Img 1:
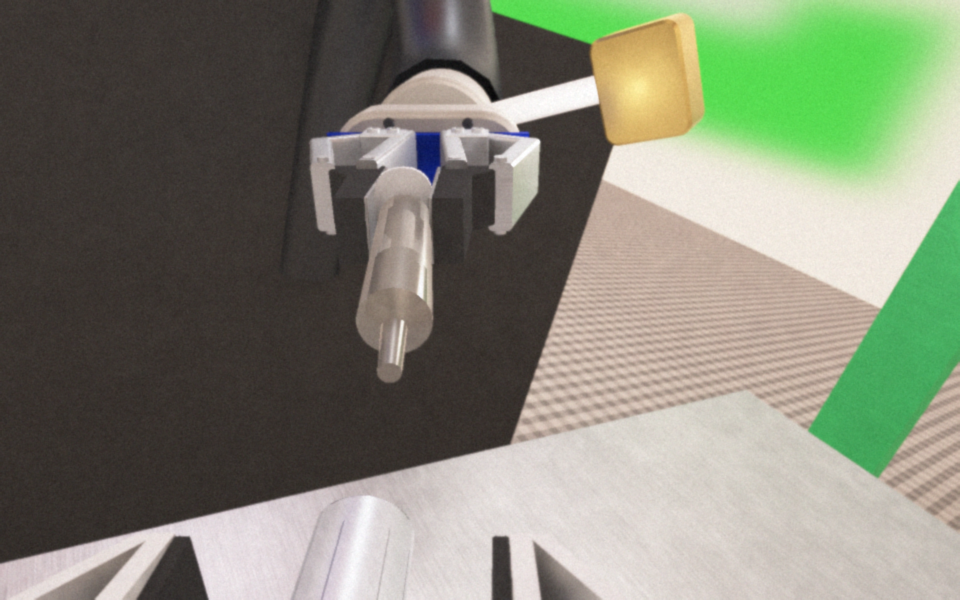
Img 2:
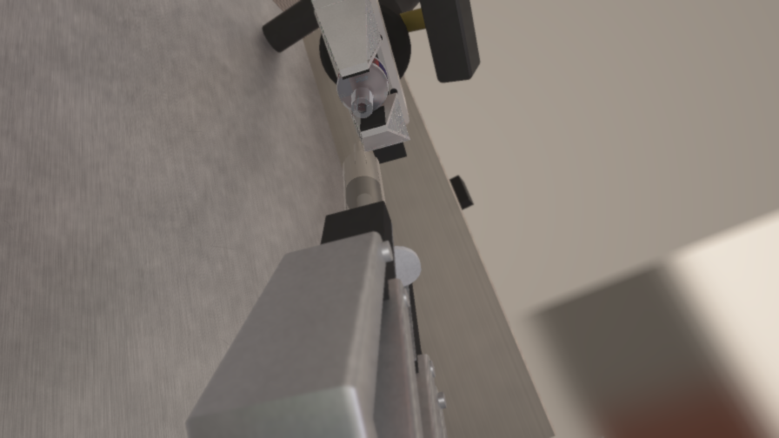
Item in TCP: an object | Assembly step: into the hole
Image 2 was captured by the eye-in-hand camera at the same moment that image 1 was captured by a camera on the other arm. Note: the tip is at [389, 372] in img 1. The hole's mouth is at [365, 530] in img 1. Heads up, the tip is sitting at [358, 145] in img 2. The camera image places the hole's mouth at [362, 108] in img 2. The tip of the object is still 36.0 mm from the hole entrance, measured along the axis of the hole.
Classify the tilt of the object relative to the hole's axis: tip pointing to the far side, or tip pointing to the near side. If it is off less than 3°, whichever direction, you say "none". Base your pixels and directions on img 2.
near side

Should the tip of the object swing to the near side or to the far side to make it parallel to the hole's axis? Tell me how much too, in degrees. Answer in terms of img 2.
far side, 4°

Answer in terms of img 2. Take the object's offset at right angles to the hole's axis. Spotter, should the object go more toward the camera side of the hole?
Yes

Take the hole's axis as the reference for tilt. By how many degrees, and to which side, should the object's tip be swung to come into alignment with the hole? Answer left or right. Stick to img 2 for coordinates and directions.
4 degrees, right

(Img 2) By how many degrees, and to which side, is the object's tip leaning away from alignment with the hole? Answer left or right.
4 degrees, left

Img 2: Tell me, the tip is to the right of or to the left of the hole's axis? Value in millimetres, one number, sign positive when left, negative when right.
0.9

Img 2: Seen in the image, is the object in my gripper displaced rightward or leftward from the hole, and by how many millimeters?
Leftward, 0.9 mm
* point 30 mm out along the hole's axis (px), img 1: [399, 383]
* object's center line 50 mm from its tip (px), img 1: [401, 257]
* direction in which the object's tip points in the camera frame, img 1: [0.08, 0.46, -0.88]
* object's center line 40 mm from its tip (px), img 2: [364, 198]
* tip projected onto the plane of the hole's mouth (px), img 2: [360, 113]
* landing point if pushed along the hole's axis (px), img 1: [344, 542]

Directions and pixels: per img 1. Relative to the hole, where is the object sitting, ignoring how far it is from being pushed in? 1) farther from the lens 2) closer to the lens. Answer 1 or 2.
1

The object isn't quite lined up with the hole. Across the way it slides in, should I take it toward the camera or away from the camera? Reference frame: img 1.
toward

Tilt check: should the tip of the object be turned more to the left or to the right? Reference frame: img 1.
left

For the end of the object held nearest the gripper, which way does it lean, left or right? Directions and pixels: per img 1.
left
